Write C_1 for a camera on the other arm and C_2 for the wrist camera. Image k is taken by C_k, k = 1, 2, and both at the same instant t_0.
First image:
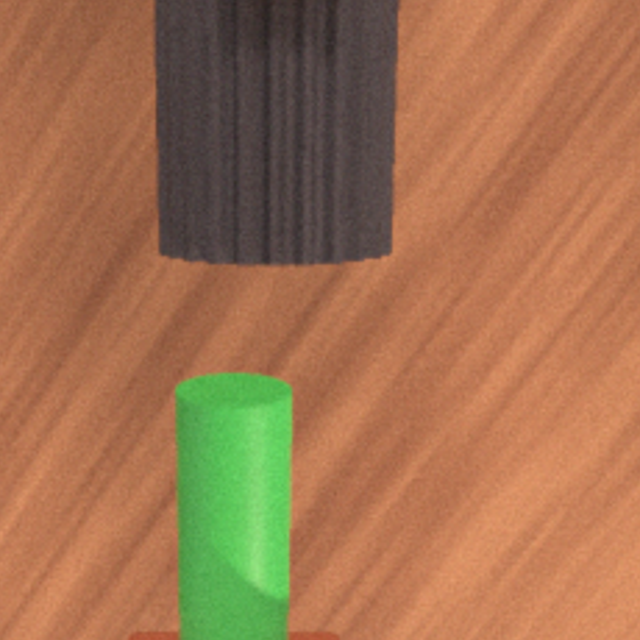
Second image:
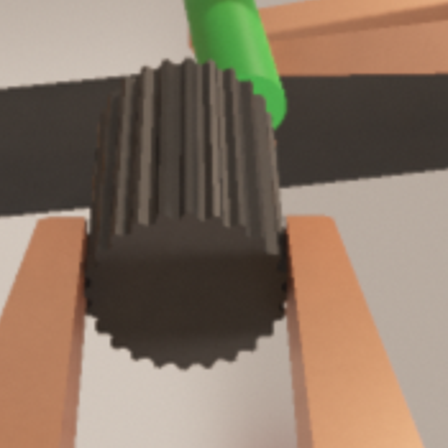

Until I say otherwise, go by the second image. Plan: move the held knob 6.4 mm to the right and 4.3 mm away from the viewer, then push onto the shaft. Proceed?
Not yet. Tilt the held knob's tail end 6 degrees to the right, pivoting on its leading end. Then make that move, and slide it straight on.
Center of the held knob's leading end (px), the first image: (275, 251)
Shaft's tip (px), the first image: (233, 389)
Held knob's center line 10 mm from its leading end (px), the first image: (275, 108)
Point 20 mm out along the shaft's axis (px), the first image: (233, 94)
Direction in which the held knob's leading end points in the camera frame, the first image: [0.00, 0.95, 0.30]
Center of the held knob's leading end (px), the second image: (185, 132)
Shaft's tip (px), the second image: (246, 108)
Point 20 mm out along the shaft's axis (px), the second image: (276, 226)
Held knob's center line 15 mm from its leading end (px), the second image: (186, 228)
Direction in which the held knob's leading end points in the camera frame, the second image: [-0.02, -0.54, 0.84]
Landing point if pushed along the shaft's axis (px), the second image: (177, 87)
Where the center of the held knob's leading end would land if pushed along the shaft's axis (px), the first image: (273, 361)

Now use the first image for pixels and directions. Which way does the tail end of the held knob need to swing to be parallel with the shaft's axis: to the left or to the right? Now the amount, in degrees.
0 degrees
